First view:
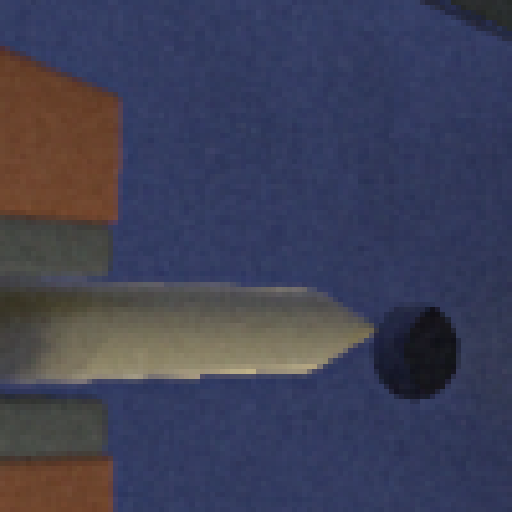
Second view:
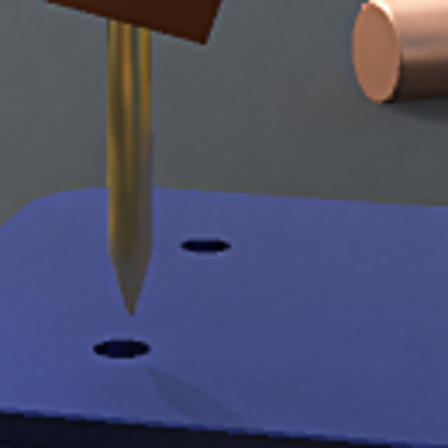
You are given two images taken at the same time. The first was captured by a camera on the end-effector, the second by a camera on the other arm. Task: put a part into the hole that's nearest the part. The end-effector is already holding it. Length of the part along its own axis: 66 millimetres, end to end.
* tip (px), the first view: (370, 328)
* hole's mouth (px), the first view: (414, 351)
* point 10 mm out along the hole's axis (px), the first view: (337, 350)
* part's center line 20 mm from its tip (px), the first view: (186, 329)
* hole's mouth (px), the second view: (122, 348)
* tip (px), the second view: (130, 315)
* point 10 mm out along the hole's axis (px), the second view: (122, 269)
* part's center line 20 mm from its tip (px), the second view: (130, 151)
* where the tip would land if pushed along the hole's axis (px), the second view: (130, 352)
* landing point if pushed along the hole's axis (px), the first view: (405, 330)
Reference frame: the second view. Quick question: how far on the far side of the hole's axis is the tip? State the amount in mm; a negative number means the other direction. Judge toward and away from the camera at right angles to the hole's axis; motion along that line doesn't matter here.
-1
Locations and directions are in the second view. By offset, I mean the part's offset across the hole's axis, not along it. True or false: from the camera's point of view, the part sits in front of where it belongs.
True
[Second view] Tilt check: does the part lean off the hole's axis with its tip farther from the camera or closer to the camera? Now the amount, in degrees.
1.4° closer
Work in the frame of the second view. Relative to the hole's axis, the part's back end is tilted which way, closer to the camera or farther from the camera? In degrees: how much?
1.4° farther
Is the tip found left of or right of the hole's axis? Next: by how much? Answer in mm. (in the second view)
1 mm right
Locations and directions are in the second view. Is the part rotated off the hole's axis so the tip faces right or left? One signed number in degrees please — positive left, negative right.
-0.4
